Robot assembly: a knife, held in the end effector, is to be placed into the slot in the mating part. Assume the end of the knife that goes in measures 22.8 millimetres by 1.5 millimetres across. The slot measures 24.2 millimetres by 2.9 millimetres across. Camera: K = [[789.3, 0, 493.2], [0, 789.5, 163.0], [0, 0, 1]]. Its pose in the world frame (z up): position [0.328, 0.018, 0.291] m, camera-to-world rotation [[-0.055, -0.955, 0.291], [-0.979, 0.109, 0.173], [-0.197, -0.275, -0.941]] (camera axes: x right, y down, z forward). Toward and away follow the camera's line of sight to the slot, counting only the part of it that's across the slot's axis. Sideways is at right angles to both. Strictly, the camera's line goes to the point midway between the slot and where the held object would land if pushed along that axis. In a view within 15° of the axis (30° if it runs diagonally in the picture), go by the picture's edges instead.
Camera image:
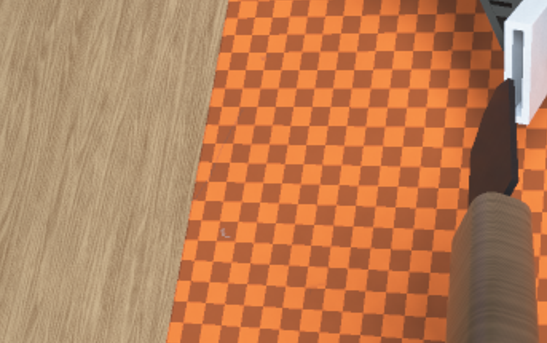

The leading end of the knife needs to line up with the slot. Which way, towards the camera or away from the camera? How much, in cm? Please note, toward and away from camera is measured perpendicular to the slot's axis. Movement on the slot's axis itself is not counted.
towards, 0.49 cm
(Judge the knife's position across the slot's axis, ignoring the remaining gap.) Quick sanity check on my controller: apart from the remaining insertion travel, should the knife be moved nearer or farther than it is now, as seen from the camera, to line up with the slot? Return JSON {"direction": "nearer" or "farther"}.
{"direction": "nearer"}
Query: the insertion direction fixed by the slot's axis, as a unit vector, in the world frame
[0.72, -0.26, -0.65]
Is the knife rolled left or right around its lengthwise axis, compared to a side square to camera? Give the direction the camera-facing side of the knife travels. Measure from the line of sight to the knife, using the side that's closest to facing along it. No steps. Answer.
right
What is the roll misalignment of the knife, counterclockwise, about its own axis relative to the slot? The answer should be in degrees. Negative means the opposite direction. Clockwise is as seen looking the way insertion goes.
-23.5
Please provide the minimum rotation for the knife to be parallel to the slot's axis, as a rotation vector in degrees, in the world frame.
[-12, 5, -15]
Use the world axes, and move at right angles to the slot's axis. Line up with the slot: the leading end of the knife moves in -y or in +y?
-y
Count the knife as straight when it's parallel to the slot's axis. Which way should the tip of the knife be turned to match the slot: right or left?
Right
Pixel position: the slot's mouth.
[517, 74]
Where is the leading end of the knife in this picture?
[491, 100]
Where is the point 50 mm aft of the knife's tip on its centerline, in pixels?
[491, 233]
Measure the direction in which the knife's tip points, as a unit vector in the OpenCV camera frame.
[0.00, -0.58, 0.82]
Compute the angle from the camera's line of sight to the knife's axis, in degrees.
30.7°
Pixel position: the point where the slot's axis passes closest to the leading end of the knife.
[506, 90]
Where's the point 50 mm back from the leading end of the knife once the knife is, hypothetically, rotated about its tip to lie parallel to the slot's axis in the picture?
[403, 220]
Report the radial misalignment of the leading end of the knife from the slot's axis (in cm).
0.51 cm
